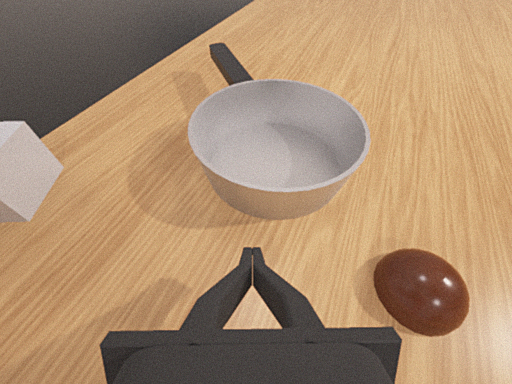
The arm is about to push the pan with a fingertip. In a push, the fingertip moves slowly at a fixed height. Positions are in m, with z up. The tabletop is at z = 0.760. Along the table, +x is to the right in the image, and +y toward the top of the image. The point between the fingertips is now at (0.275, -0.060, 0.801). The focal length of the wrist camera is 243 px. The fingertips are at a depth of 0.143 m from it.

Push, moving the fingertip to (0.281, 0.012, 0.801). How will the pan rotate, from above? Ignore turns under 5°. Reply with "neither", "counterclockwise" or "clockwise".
neither
